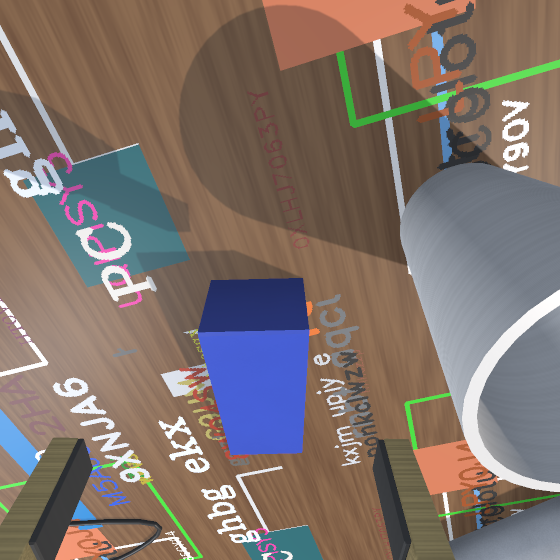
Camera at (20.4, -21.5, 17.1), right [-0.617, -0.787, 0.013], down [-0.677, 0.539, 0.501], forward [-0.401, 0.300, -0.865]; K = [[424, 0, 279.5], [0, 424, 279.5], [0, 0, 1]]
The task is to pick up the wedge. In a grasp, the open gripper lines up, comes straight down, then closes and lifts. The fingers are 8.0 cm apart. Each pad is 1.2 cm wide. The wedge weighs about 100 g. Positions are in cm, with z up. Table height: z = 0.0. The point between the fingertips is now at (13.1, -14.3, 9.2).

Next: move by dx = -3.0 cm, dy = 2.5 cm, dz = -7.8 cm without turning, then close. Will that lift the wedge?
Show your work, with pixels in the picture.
Open fingertips: (165, 369) and (330, 370)
Their height above the table: 1.4 cm
Way in: clear.
The fingers overlap it by 1.5 cm from their tips.
Width at the pads: 4.2 cm
Once gripped, the pads press on it head-on.
Weight: about 100 g
Center of mass: (260, 368), 0.1 cm horizontally from the middle of where it's gripped
The pads can hold that.
Answer: Yes.

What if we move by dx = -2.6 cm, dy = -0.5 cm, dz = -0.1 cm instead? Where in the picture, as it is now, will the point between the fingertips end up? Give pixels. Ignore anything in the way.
(302, 486)

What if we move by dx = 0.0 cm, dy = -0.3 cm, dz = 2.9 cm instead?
(233, 558)

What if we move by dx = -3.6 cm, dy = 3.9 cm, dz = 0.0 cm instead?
(216, 554)

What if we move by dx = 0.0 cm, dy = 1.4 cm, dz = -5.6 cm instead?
(218, 349)
